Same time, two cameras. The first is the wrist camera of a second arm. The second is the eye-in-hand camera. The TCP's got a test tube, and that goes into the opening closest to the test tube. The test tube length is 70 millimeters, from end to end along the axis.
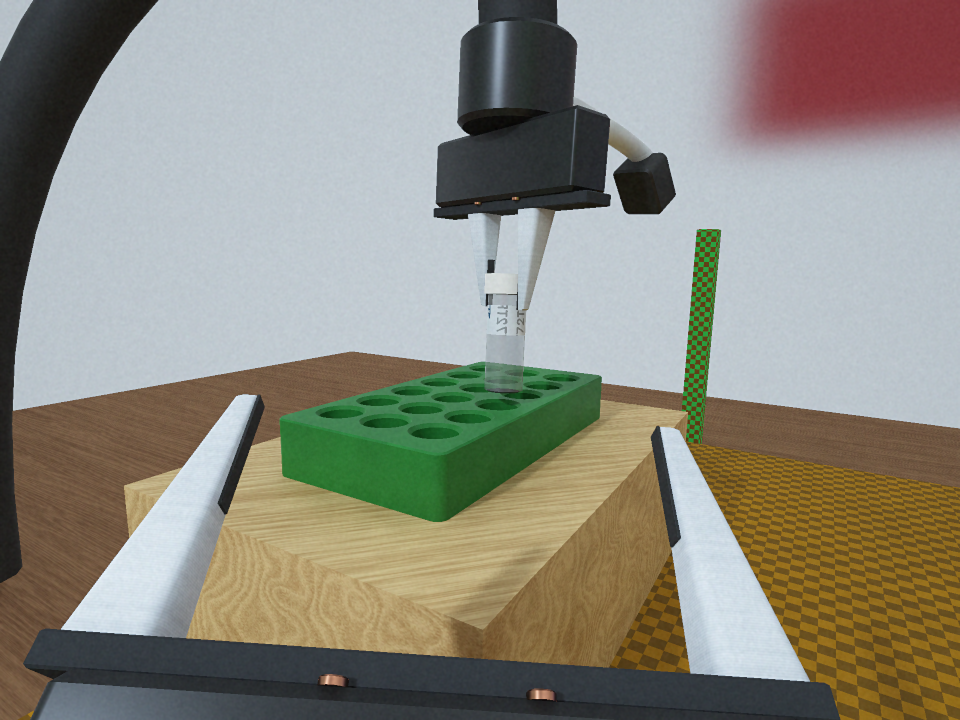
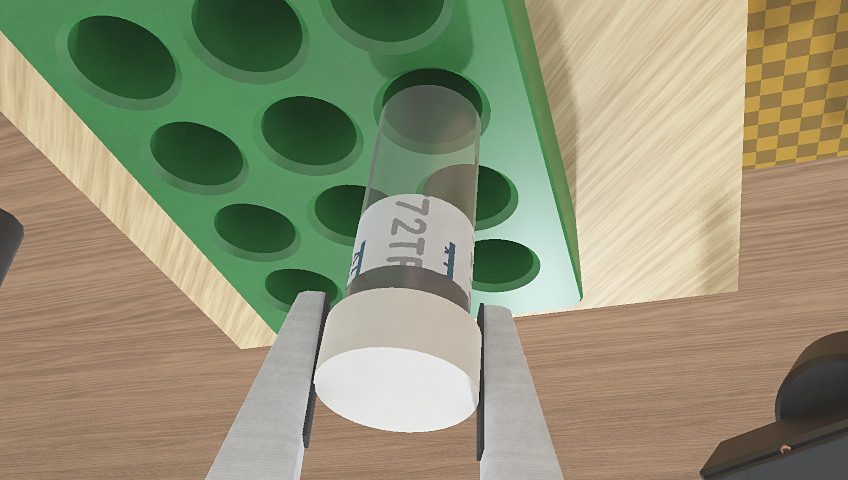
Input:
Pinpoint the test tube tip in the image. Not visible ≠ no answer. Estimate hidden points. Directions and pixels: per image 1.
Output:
(503, 390)
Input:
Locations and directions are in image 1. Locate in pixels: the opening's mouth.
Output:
(497, 404)
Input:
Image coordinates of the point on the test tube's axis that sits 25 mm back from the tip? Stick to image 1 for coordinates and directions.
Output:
(505, 350)
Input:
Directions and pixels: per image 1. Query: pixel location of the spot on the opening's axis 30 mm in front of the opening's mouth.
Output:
(498, 355)
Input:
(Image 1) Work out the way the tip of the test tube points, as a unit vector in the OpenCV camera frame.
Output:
[-0.04, 0.99, 0.11]
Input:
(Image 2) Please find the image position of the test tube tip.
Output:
(430, 123)
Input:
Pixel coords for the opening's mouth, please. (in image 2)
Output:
(431, 113)
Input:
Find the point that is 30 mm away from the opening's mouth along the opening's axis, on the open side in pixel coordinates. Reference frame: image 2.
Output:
(425, 209)
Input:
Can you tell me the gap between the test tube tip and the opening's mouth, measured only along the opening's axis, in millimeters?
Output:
8
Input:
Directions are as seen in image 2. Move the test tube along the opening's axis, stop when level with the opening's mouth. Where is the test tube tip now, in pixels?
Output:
(432, 100)
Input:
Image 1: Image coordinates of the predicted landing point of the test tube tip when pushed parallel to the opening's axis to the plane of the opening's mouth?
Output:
(502, 403)
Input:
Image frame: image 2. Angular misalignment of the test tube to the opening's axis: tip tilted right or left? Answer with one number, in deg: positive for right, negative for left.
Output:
2
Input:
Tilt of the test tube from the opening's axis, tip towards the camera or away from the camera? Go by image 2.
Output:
away
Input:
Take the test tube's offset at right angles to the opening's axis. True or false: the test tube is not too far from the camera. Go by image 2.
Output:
True
